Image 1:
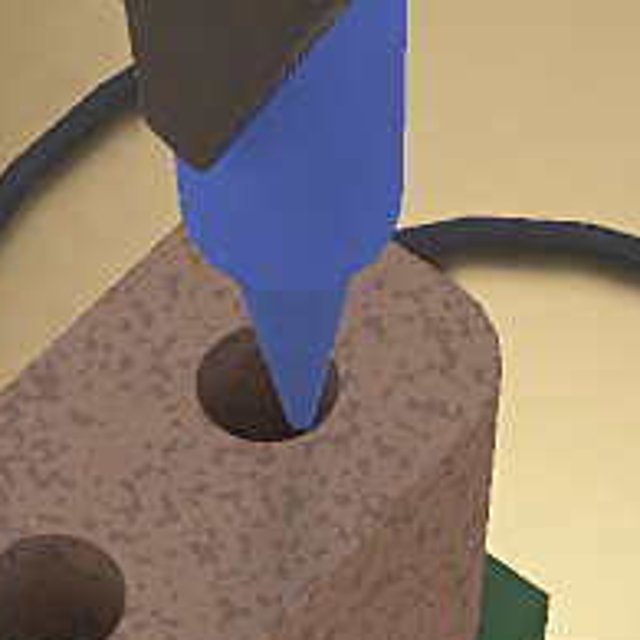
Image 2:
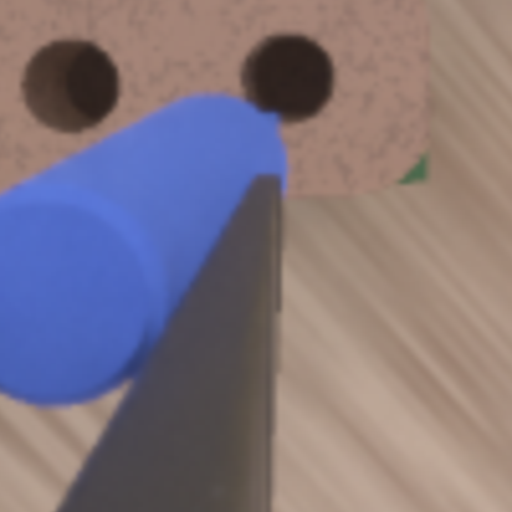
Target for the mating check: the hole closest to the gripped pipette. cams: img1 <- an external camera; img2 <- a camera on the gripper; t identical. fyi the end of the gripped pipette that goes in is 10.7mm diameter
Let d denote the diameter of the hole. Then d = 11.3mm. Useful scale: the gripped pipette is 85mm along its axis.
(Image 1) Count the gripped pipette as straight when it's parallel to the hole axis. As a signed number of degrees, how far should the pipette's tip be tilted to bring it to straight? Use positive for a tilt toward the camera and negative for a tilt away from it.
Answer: +10°
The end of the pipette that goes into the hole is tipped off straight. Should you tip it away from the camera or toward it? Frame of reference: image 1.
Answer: toward
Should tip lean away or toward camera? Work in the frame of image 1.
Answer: toward
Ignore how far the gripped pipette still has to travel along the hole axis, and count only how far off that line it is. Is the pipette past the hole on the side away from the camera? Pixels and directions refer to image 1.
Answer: No
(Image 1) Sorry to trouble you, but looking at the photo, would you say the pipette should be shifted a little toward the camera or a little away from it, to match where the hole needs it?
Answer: away
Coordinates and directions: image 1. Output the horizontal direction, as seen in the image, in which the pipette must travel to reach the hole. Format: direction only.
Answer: left
